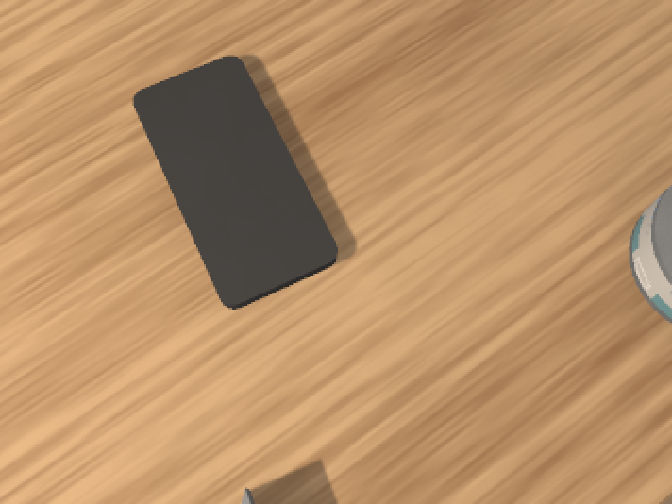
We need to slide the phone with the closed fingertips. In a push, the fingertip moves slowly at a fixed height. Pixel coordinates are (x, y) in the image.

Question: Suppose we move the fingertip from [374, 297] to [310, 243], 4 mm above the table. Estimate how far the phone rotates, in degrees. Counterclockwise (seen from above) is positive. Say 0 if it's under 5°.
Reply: 0
